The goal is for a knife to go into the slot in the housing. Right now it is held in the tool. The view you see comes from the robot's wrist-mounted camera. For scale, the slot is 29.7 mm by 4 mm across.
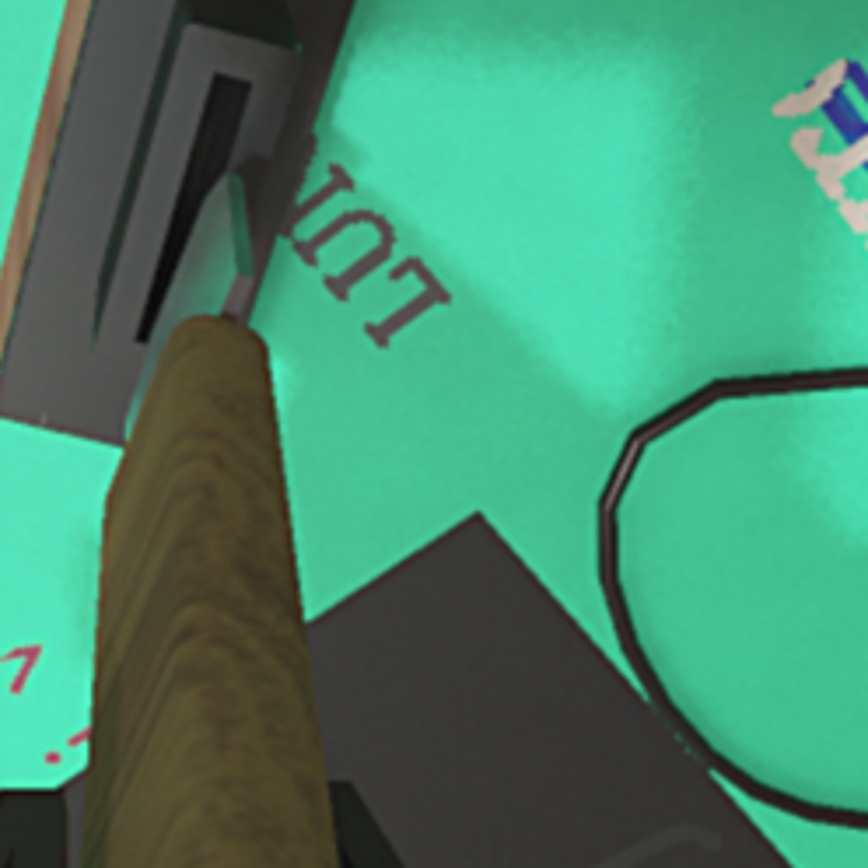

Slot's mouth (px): (191, 217)
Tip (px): (180, 271)
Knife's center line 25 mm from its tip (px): (183, 384)
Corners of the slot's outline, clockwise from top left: (213, 71), (253, 82), (170, 351), (133, 341)
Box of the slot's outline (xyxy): [133, 71, 253, 351]
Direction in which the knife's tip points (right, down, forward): [0.03, -0.49, 0.87]
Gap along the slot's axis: 5.5 mm
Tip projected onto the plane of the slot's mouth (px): (180, 250)
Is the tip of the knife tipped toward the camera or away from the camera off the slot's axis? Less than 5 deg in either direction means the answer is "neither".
neither
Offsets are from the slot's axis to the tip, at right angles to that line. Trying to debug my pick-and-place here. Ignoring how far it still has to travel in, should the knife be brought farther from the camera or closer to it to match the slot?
Closer
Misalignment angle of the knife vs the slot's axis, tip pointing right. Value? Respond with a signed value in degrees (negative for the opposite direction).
0
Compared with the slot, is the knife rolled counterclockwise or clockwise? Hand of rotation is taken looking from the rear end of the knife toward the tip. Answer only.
Clockwise
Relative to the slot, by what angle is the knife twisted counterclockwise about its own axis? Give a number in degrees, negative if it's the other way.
-4
